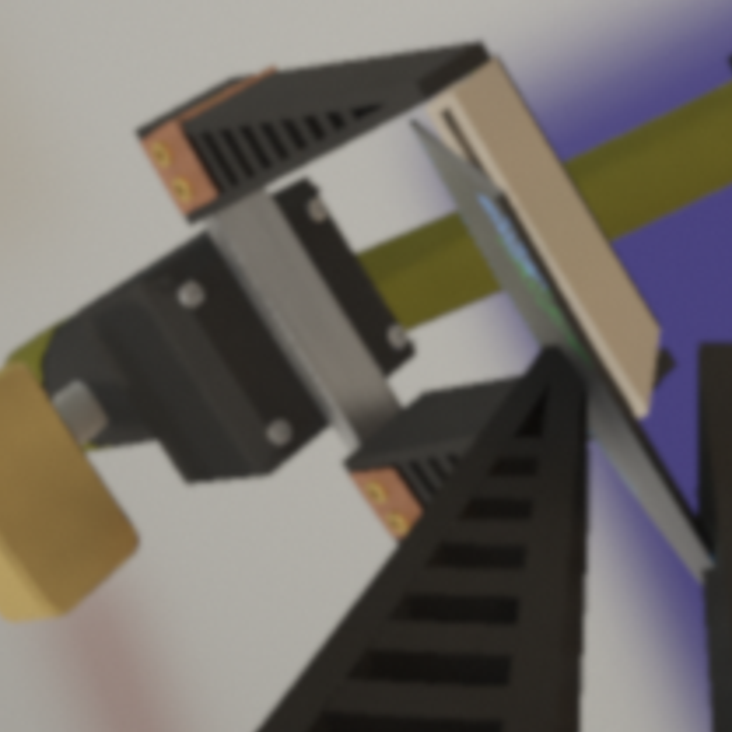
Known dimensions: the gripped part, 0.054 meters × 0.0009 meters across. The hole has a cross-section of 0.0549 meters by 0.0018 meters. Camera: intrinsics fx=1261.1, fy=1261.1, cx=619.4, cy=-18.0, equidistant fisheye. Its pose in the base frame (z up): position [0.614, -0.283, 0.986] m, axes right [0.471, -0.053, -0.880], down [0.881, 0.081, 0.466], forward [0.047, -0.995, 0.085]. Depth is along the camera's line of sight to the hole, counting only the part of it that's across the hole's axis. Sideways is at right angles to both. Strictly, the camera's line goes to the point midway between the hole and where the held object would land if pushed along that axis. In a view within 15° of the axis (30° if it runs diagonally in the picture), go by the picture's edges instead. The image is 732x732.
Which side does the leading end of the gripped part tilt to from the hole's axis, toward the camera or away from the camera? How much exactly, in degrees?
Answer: 15.4° away
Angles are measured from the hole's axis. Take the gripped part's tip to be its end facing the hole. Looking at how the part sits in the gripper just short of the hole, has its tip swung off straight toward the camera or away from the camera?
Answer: Its tip has swung 15.4° away from the camera.
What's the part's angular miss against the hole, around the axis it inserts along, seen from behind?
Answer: 1.7 degrees clockwise
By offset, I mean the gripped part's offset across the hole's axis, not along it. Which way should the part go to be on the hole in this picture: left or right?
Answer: right
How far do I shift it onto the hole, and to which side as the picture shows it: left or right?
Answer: 2.2 mm to the right
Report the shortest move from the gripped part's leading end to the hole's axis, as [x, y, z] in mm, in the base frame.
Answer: [2.7, 0.0, -0.1]
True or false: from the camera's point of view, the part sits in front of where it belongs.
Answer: True
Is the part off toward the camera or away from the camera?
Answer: toward the camera
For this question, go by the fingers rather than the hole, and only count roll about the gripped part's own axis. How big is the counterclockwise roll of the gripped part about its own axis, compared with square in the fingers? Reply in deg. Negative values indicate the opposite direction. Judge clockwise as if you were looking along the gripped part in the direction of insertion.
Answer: +28.4
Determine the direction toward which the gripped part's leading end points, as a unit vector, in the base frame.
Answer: [-0.02, -0.95, 0.31]
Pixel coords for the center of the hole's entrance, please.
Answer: [538, 265]
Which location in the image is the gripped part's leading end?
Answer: [508, 290]
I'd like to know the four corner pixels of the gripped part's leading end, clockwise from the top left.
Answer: [412, 129], [418, 126], [601, 438], [596, 442]
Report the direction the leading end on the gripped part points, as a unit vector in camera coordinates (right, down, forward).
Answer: [-0.23, 0.05, 0.97]
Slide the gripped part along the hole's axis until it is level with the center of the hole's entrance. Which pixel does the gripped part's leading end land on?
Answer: [528, 250]
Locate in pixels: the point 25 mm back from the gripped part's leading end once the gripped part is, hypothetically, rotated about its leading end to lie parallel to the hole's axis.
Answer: [473, 360]
